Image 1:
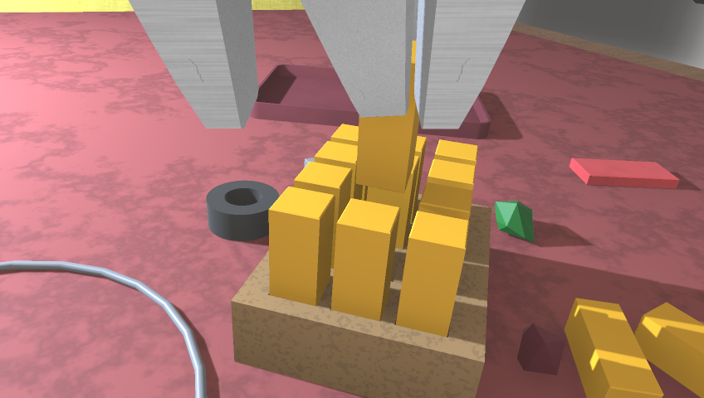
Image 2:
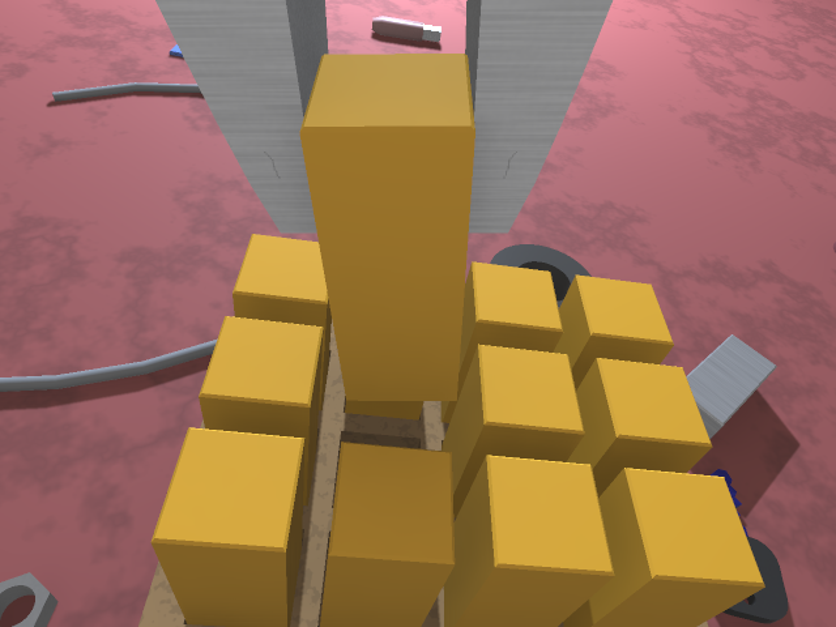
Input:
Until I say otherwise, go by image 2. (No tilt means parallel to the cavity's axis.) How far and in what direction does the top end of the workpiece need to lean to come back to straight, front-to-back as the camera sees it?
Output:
2° away from the camera
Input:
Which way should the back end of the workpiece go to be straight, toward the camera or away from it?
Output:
Away from the camera, by 2°.
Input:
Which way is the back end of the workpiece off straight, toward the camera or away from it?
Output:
Toward the camera, by 2°.
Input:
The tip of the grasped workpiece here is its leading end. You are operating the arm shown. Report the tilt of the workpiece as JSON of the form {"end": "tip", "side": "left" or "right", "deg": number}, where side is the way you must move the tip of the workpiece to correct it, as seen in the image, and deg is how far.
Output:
{"end": "tip", "side": "left", "deg": 9}
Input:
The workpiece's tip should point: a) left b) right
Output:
a
